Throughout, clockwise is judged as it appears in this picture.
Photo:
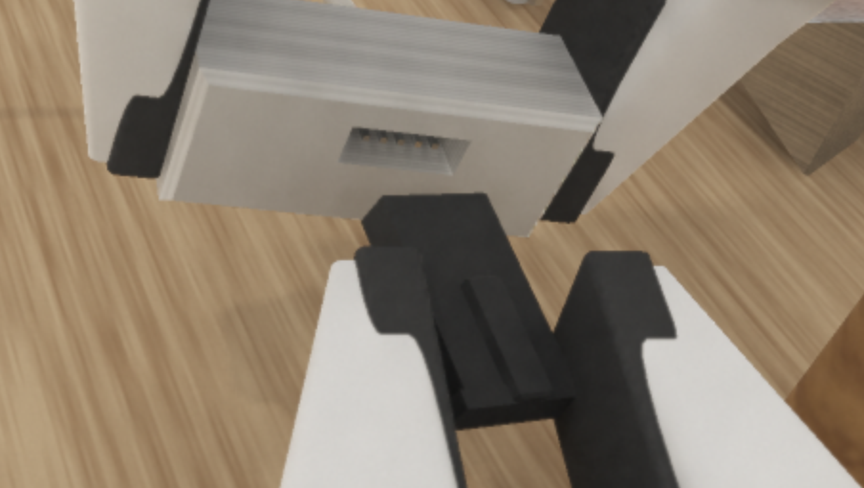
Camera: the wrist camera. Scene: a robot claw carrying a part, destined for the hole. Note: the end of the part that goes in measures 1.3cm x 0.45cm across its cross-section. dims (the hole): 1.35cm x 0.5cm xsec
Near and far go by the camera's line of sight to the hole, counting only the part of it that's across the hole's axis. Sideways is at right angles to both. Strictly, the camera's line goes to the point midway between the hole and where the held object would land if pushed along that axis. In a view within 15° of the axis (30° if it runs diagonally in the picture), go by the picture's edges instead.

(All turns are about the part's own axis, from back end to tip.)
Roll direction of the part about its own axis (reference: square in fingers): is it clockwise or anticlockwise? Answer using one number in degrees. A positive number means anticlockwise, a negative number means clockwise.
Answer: -19.0
